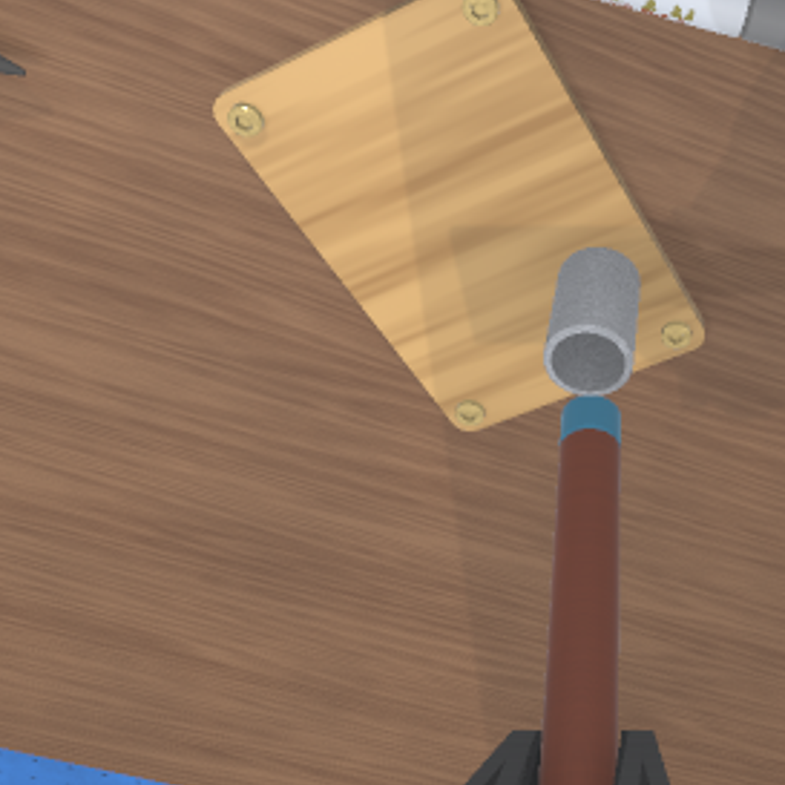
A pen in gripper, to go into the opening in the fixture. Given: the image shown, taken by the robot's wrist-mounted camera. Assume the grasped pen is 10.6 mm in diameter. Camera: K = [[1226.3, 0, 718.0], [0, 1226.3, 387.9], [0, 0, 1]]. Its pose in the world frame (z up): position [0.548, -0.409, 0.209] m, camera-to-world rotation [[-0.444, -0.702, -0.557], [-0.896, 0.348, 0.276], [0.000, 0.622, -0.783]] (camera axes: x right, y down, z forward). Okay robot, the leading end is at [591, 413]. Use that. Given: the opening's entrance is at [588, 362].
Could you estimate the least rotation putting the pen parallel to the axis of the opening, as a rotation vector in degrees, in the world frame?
[-1, 5, 0]
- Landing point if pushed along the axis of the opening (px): [595, 380]
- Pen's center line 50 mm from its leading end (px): [583, 642]
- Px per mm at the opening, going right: 5.5
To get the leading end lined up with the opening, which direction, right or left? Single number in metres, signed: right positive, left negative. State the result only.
-0.0018
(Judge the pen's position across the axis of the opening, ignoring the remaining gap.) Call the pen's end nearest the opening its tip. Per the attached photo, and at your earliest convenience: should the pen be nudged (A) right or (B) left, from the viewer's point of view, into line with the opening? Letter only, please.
B
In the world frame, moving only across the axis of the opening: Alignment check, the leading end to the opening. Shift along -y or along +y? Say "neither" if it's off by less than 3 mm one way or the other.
neither
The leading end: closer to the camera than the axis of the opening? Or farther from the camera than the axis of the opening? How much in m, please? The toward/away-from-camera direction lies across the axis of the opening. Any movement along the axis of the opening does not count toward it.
Farther, 0.0039 m
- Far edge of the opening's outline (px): [584, 391]
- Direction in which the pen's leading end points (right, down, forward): [-0.05, -0.67, 0.74]
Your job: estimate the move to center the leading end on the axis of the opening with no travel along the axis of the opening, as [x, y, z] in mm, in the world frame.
[4.2, -0.9, 0.0]
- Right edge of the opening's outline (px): [625, 367]
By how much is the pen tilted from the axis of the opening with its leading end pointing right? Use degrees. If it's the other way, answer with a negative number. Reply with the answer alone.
-3.6
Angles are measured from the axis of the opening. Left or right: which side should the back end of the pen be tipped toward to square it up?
Left
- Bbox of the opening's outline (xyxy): [551, 332, 625, 391]
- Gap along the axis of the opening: 0.0095 m
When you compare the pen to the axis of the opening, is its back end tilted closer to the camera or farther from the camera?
Farther
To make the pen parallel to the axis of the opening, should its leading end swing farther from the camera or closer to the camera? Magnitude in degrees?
Farther, 3.1°
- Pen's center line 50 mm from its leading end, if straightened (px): [563, 629]
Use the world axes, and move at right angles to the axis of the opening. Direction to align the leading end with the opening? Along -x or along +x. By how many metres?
+x, 0.0042 m
